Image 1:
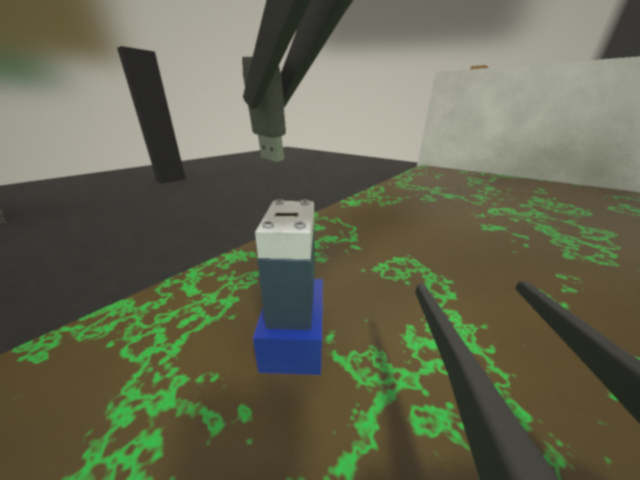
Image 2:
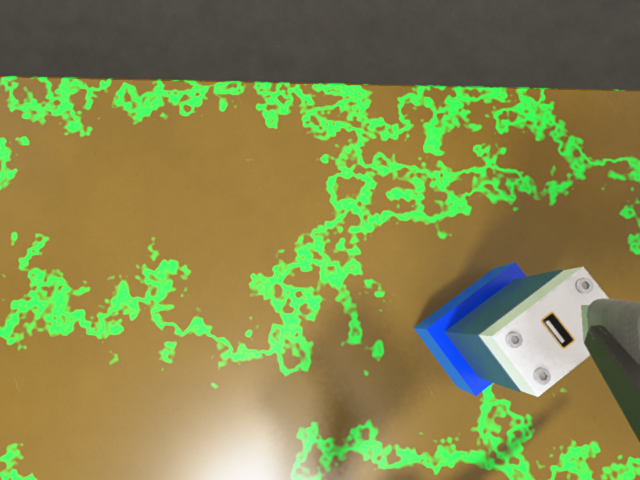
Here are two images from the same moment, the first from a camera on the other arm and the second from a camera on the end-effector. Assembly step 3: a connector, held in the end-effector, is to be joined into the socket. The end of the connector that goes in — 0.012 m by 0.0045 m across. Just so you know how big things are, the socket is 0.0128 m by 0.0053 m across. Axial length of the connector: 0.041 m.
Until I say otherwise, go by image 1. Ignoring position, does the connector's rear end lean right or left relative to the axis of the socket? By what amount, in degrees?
3° left
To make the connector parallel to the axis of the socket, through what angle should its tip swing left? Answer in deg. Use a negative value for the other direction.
3
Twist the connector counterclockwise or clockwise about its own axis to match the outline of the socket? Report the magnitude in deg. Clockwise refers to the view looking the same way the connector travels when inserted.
34° counterclockwise
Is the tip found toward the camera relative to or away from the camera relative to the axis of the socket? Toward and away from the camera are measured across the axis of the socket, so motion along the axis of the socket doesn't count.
toward
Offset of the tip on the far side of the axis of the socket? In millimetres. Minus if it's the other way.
-2
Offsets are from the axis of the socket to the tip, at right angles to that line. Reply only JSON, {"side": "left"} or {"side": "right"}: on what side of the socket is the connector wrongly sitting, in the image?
{"side": "left"}
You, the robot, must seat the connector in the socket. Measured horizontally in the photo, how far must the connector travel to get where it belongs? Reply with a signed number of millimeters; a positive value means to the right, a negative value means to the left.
+6 mm
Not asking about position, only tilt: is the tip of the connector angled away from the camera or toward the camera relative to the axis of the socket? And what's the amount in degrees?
10° away
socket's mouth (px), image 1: (286, 214)
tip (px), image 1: (272, 158)
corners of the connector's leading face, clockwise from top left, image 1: (260, 157), (267, 154), (284, 159), (278, 162)
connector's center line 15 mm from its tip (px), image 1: (268, 126)
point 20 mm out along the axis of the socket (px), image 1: (284, 179)
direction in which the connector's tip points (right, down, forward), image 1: [0.01, 0.78, 0.62]
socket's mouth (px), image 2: (557, 330)
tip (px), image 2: (589, 323)
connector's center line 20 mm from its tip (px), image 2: (618, 331)
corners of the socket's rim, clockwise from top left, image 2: (541, 320), (552, 312), (574, 340), (563, 348)
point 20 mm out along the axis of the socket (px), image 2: (586, 331)
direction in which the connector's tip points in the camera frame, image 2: [0.15, 0.07, 0.99]
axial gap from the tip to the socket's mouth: 31 mm
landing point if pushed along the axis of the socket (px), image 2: (543, 323)
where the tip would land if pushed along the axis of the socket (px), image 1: (276, 216)
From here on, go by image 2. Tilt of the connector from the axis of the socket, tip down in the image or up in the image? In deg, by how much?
6° up
